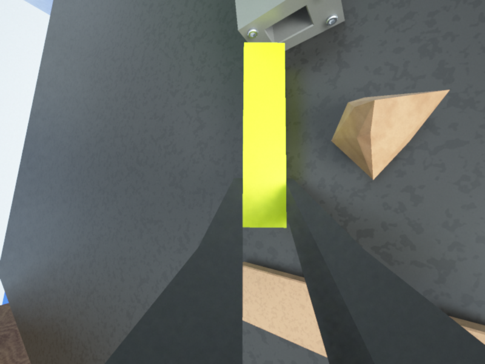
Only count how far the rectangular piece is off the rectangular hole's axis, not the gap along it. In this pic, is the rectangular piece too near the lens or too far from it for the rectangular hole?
Too far

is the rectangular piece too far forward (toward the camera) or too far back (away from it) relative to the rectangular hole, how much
too far back, 3.6 mm

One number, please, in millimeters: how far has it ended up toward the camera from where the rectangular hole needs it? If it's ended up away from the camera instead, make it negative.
-3.6 mm

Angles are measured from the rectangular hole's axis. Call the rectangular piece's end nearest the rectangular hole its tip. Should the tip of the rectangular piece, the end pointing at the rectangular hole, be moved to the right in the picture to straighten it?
No

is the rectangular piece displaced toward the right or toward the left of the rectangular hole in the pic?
toward the left

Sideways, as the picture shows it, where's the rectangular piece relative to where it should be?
Too far left

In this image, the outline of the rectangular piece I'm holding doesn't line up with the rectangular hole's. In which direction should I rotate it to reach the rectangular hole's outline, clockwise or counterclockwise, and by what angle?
Counterclockwise, 32°.

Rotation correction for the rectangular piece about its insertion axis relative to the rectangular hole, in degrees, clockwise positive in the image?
-32

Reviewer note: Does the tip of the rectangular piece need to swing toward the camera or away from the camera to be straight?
The tip needs to swing 2° away from the camera.

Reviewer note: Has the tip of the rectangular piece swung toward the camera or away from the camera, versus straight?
The tip has swung 2° toward the camera.
